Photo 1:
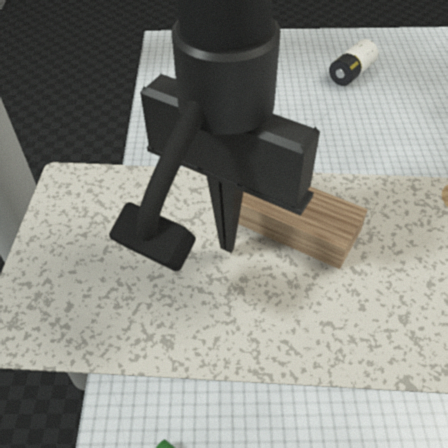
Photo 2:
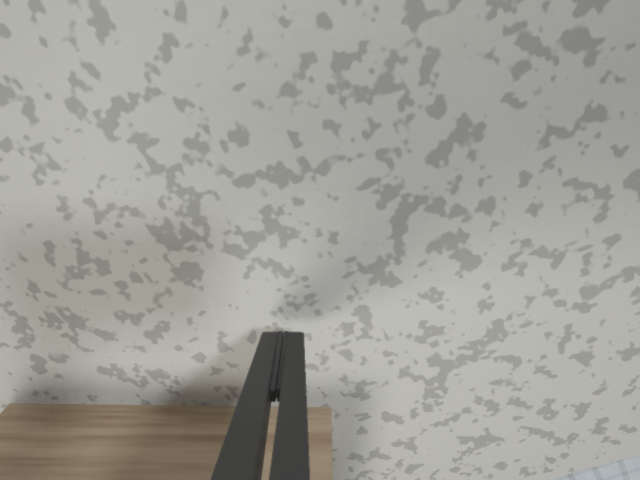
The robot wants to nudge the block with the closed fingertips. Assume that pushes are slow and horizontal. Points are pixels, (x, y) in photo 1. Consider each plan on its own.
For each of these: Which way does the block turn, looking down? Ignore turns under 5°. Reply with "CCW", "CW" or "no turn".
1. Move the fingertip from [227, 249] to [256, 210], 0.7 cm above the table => CW
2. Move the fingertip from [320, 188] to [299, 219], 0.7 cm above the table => no turn
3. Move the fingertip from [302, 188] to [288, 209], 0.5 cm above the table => CCW
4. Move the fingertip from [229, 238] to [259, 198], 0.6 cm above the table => CW
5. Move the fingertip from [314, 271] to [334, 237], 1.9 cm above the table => CCW
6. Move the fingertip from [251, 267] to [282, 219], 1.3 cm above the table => CW
